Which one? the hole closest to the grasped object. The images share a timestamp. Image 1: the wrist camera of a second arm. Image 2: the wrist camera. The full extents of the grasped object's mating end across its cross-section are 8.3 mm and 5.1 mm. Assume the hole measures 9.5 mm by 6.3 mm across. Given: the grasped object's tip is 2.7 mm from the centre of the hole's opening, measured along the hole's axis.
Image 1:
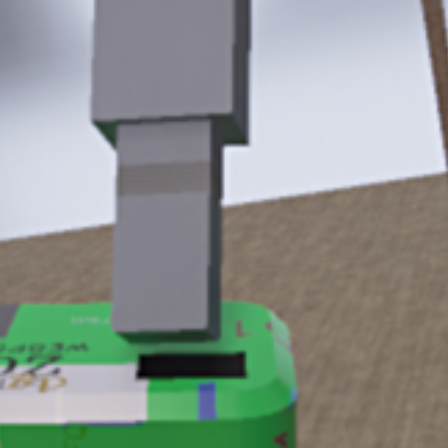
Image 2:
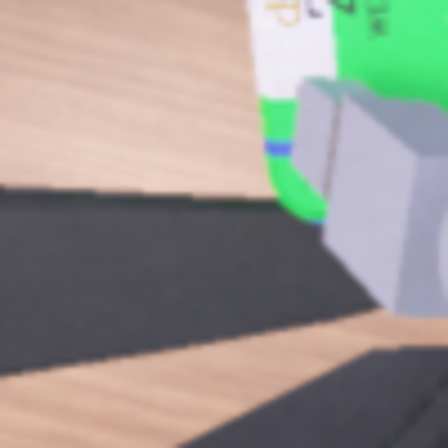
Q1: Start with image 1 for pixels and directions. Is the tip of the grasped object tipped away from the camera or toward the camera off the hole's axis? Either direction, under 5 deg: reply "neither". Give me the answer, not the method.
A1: toward
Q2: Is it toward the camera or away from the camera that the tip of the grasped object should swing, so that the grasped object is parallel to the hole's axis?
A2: away
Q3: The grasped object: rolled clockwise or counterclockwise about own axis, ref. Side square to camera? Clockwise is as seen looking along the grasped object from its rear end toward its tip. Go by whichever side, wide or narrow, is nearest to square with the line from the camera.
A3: clockwise
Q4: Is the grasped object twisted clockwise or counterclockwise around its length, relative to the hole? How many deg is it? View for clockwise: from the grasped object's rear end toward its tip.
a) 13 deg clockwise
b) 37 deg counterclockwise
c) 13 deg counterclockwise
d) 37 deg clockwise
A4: a
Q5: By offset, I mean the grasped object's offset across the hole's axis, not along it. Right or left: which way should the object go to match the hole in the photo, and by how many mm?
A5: Right, 2.1 mm
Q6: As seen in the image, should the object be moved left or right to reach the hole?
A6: Right
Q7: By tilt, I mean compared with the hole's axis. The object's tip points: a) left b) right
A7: a
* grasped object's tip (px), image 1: (166, 336)
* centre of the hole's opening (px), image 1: (191, 365)
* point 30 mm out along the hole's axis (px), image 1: (179, 3)
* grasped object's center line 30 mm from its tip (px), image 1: (174, 12)
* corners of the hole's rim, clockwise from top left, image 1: (138, 353), (245, 351), (247, 378), (134, 380)
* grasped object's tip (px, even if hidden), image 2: (323, 120)
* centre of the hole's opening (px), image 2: (336, 135)
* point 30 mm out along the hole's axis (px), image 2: (201, 227)
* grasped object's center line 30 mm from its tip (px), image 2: (418, 207)
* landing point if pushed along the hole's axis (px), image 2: (333, 114)
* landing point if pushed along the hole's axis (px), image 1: (167, 366)
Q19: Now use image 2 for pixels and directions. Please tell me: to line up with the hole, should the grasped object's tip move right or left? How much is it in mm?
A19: 0.0 mm
